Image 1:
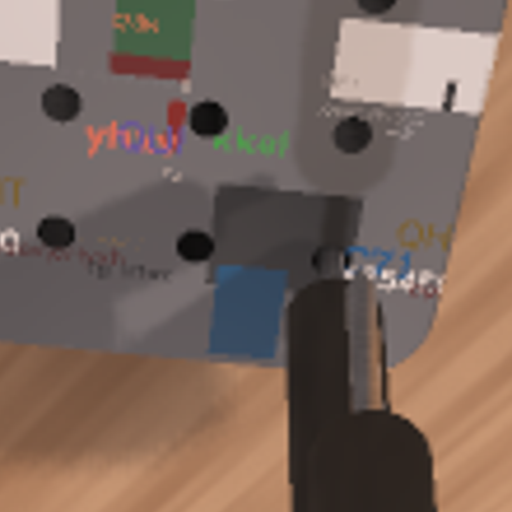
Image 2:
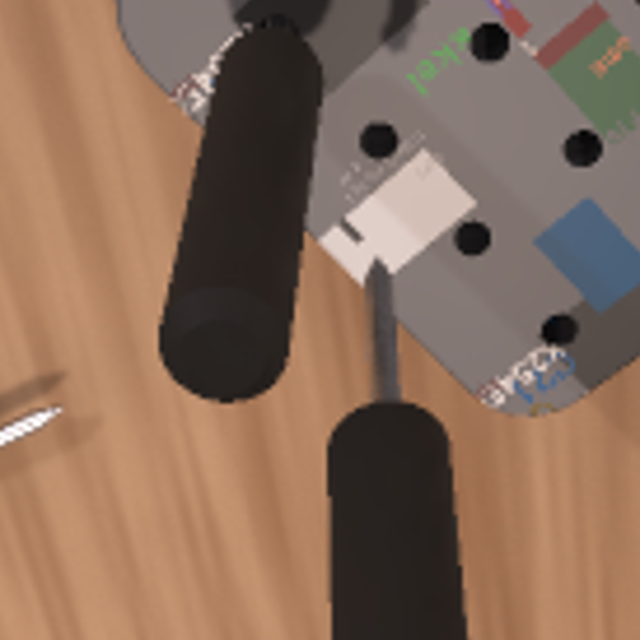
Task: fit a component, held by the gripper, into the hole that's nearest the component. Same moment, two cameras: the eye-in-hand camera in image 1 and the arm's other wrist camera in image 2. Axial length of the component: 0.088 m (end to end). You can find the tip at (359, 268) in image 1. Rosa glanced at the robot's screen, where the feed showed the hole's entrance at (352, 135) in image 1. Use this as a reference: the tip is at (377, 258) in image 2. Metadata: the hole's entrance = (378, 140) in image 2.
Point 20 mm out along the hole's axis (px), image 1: (359, 239)
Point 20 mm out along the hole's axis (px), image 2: (372, 226)
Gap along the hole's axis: 26.3 mm
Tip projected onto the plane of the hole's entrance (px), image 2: (385, 143)
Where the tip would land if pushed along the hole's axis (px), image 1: (350, 128)
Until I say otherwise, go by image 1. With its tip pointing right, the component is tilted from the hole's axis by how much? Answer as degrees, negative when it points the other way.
0
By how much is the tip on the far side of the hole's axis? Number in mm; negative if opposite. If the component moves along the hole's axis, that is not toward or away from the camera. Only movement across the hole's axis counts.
-0.8
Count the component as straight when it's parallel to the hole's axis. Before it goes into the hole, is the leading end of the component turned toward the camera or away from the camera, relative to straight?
away
